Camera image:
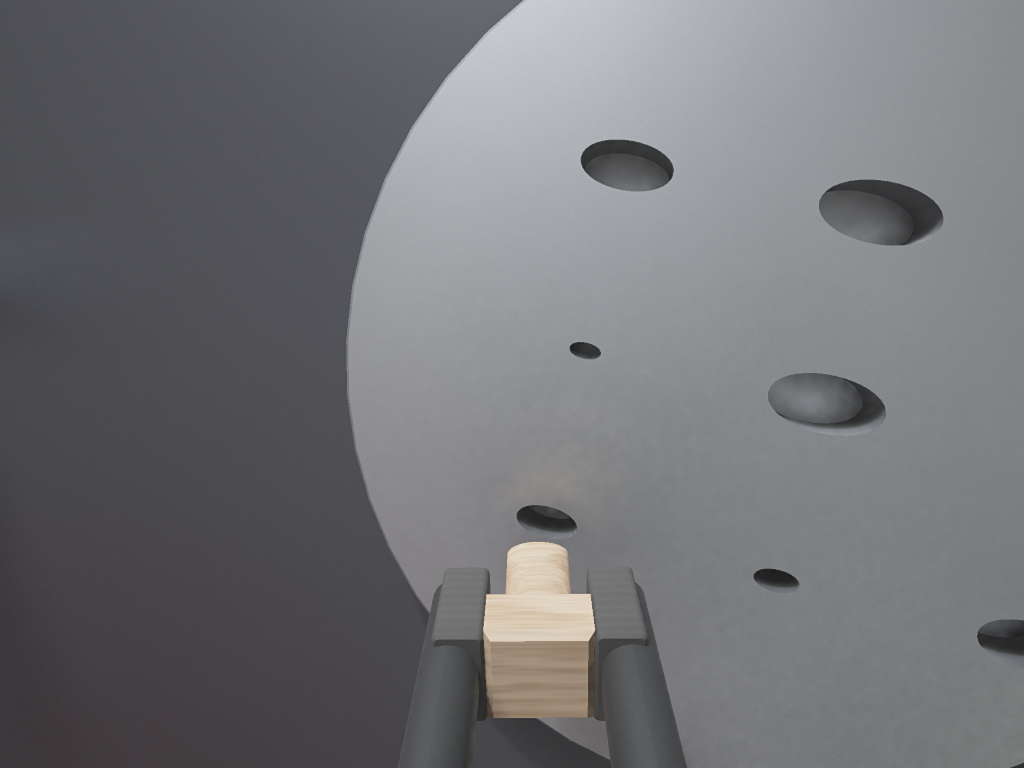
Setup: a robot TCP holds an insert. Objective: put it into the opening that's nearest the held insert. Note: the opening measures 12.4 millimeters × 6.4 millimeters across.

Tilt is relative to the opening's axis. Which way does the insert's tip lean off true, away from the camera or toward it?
Toward

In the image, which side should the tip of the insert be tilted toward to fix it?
Right

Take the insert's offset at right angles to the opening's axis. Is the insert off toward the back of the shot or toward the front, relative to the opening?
Toward the back

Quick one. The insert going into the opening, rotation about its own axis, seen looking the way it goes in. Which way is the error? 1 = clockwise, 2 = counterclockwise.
2

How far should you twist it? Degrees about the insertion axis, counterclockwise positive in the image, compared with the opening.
-12
